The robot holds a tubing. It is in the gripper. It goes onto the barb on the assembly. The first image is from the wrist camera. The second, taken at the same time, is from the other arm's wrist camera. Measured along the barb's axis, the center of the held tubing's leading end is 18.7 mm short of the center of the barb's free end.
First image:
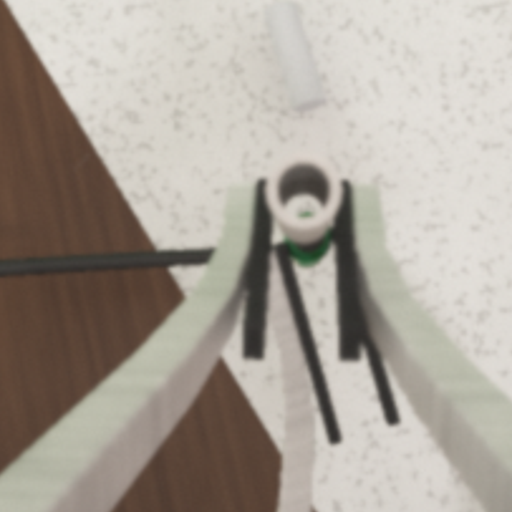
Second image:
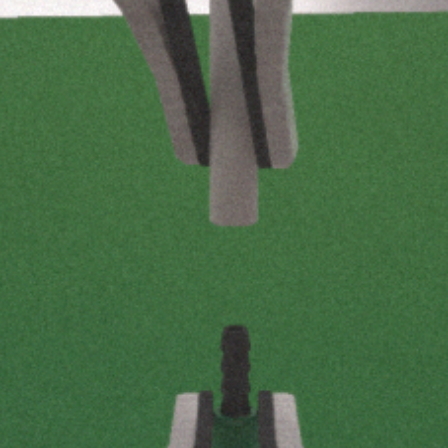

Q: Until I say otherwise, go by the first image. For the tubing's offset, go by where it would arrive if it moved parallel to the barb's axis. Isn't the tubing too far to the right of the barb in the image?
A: No
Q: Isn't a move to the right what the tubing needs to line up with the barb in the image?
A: Yes
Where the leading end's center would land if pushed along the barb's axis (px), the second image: (233, 325)
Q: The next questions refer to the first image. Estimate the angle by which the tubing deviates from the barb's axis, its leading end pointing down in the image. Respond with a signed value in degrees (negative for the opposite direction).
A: 0
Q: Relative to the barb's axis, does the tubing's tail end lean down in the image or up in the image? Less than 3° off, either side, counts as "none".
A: none
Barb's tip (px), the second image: (235, 328)
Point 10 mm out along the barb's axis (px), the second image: (235, 273)
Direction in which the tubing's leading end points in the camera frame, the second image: [0.00, 0.98, 0.20]
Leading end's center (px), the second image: (233, 222)
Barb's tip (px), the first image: (308, 233)
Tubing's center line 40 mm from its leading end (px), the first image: (303, 192)
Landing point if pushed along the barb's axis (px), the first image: (303, 221)
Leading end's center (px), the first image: (303, 215)
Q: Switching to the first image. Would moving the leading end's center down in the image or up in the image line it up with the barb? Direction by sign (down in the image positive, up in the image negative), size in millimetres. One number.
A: 1.9
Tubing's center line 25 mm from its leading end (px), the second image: (234, 75)
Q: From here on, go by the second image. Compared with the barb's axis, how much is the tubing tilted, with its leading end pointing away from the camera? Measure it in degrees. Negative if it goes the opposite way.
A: 0
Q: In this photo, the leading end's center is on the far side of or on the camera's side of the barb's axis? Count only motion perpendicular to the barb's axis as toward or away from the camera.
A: Far side
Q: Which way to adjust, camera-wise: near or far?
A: Near.
